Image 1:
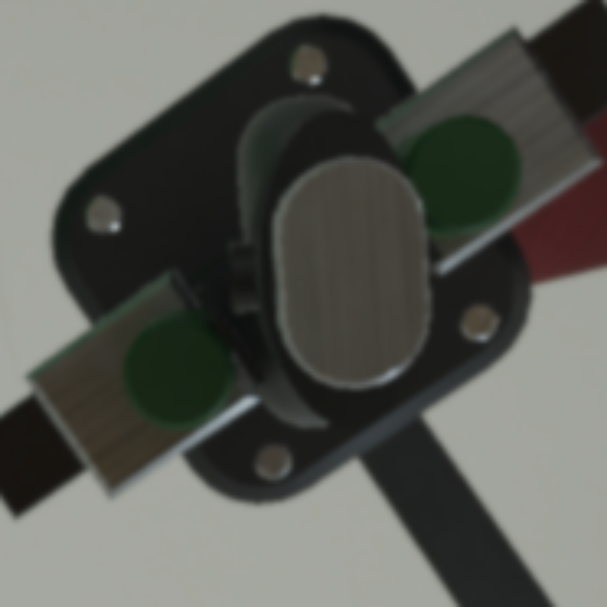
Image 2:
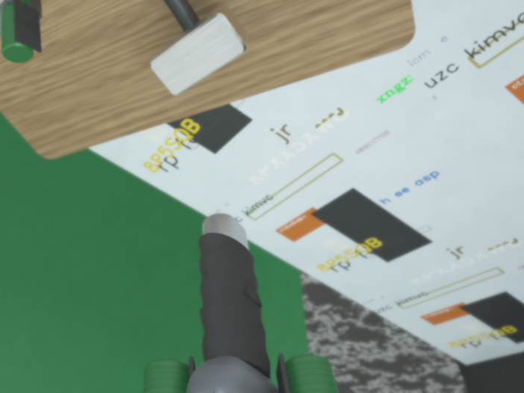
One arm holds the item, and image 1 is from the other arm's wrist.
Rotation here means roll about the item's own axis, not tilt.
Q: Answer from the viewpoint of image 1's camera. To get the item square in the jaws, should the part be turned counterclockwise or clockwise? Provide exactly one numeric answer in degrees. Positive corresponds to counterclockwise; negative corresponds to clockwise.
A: 29.5
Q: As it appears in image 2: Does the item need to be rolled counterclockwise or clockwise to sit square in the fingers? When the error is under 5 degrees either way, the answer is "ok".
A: clockwise
